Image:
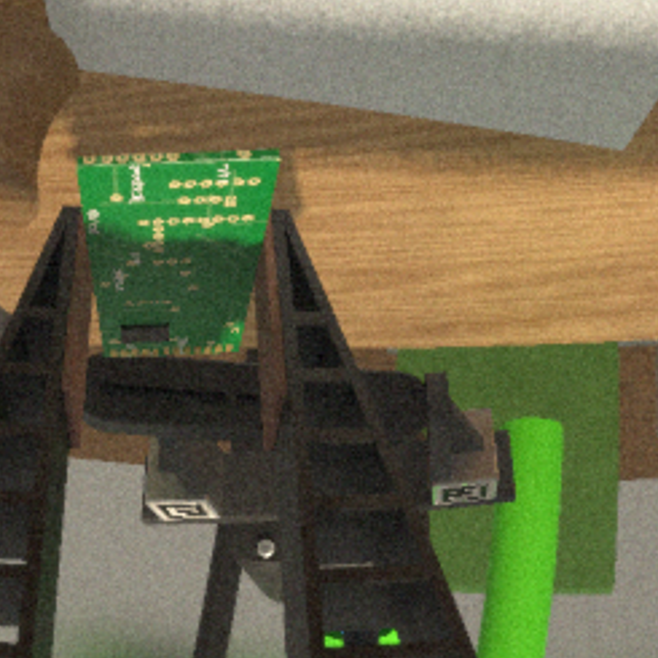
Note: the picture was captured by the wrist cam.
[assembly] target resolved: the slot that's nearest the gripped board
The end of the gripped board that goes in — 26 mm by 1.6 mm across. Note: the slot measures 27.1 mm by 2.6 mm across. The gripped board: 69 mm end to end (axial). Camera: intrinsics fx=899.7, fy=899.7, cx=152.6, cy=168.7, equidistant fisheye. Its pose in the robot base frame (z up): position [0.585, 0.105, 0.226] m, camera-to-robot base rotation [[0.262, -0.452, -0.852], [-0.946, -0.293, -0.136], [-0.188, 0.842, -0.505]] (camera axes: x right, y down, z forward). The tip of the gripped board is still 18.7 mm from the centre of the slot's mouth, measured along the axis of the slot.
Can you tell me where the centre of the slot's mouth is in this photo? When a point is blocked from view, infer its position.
(163, 393)
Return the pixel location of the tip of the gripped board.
(171, 351)
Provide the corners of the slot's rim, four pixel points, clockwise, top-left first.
(100, 382), (227, 392), (226, 404), (99, 394)
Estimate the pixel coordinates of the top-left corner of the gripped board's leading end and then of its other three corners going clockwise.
(104, 350), (237, 344), (238, 351), (104, 358)
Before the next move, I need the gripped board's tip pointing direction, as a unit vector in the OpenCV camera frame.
[0.00, 0.54, 0.84]
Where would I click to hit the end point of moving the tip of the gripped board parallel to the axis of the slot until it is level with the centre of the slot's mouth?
(165, 372)
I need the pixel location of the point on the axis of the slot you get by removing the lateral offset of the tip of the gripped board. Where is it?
(169, 374)
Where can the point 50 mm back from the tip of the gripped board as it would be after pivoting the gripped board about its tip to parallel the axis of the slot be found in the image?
(194, 265)
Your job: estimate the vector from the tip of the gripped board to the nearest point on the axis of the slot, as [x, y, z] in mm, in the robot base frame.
[-0.3, -0.5, 4.6]
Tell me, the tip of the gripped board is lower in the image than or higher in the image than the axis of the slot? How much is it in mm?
higher, 4.6 mm
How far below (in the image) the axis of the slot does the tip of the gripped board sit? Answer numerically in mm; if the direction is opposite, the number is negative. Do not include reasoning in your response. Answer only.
-4.6
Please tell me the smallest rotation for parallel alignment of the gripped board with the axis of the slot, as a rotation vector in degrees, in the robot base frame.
[2, -6, -4]
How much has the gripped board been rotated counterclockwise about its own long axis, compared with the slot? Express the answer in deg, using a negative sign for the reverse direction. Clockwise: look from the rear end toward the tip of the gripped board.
7
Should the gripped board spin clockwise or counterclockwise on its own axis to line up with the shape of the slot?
clockwise
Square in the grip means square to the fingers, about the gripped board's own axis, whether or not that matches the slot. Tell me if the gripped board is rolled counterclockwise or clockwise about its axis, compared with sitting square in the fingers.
counterclockwise
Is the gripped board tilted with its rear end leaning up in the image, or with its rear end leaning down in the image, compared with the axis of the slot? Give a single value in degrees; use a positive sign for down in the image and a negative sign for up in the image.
-7
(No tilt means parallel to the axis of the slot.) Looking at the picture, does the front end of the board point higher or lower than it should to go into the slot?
lower
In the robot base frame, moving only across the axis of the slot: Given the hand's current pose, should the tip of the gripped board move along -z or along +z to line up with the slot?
+z
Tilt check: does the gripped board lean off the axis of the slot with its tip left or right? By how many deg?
right, 3°
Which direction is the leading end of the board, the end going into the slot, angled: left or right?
right
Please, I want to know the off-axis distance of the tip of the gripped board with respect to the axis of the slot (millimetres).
4.6 mm
